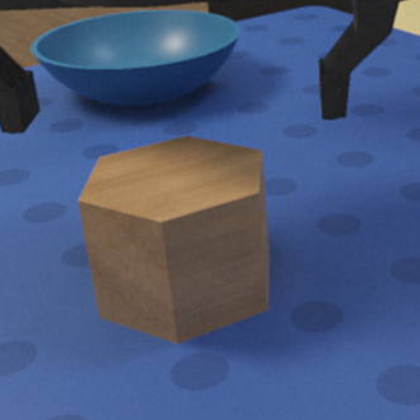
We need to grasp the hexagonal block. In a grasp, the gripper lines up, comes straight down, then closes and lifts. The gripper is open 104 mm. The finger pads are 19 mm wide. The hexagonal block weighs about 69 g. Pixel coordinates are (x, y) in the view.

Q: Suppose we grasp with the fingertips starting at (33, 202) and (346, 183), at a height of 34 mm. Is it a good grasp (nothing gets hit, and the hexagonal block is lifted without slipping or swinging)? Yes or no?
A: Yes
